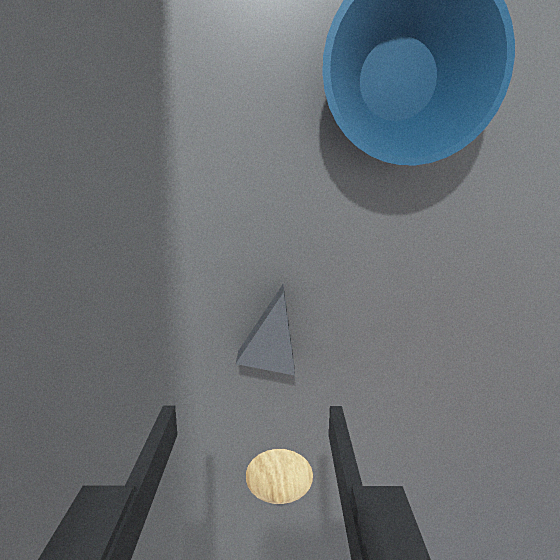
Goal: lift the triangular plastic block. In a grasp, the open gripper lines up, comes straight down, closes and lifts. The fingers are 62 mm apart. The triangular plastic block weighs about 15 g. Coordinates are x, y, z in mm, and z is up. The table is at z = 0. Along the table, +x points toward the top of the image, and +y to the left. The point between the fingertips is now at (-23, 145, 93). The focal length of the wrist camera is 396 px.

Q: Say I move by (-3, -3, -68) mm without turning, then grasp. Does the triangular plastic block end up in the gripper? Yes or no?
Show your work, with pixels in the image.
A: Open fingertips: (211, 349) and (319, 350)
Their height above the table: 25 mm
Way in: clear.
Between the pads: nothing. They close 8 mm short of it.
Answer: No
